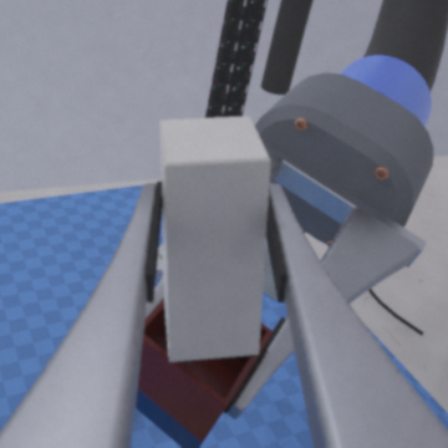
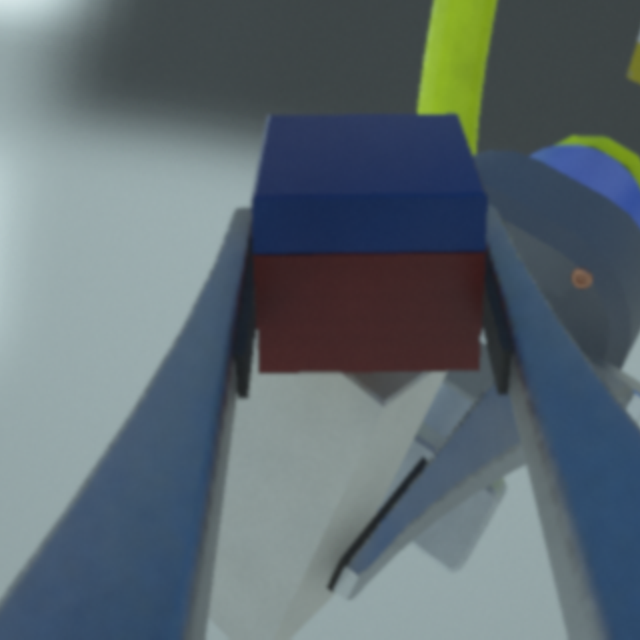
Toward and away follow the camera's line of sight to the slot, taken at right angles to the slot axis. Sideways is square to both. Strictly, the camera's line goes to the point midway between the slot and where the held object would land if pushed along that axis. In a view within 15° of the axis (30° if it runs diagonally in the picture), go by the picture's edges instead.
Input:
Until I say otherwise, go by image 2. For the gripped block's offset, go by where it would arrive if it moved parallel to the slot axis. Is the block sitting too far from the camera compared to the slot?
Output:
Yes
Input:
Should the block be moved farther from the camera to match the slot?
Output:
No
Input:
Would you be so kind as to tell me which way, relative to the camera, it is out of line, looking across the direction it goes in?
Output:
Away from the camera
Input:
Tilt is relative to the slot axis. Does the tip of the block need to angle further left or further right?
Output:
Further left
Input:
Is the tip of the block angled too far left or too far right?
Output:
Too far right
